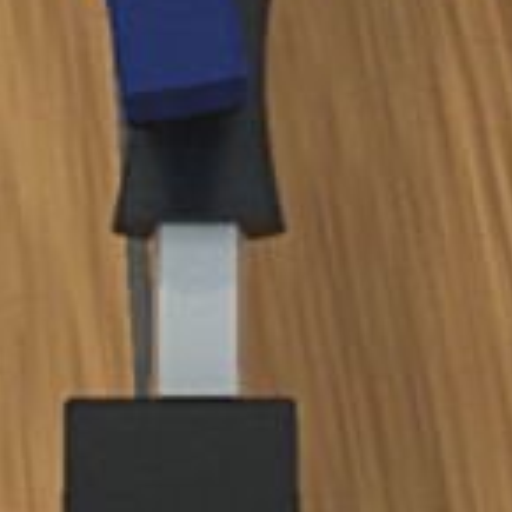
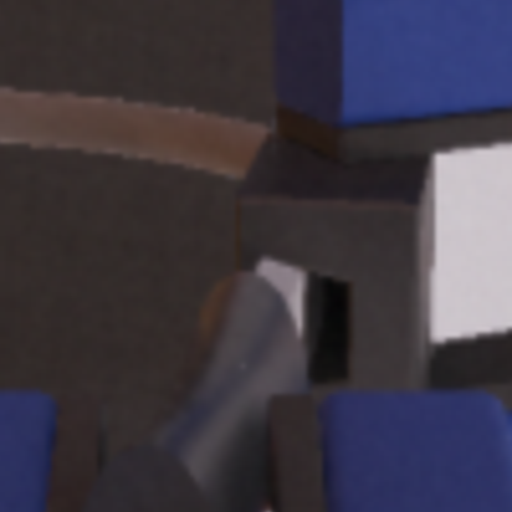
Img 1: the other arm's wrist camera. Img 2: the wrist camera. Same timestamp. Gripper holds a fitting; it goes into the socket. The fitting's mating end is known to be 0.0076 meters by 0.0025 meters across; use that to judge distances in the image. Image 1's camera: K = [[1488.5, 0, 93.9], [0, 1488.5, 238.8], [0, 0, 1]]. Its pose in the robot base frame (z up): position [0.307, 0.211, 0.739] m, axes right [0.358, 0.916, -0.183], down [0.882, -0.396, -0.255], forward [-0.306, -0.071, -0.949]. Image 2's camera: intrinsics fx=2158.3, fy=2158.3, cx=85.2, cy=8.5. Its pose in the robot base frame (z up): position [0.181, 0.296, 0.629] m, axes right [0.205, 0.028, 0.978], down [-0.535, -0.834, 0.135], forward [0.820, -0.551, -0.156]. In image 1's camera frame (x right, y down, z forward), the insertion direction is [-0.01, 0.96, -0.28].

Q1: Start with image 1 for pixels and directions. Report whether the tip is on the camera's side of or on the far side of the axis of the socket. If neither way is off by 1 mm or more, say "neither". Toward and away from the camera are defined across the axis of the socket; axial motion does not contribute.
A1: far side
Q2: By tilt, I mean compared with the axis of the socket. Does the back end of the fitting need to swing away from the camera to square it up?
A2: No
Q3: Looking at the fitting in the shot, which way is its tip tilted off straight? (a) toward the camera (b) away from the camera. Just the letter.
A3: a
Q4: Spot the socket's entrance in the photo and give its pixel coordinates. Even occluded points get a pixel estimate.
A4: (181, 409)
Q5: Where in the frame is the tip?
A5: (198, 399)
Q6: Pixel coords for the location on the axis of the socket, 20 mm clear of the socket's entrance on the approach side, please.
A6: (180, 164)
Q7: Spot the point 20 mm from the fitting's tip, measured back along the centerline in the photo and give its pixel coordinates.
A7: (198, 163)
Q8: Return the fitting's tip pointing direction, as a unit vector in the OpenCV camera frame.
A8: [-0.02, 0.95, -0.31]
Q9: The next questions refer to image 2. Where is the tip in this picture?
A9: (283, 315)
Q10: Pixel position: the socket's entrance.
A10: (325, 331)
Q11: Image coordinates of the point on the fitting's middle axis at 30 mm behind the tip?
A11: (194, 502)
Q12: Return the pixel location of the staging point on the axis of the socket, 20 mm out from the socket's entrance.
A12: (291, 450)
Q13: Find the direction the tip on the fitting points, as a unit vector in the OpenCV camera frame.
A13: [0.24, -0.17, 0.96]
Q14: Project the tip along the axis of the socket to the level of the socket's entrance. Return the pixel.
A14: (286, 309)
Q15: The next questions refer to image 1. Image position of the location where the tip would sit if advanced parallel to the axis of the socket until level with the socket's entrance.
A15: (198, 415)
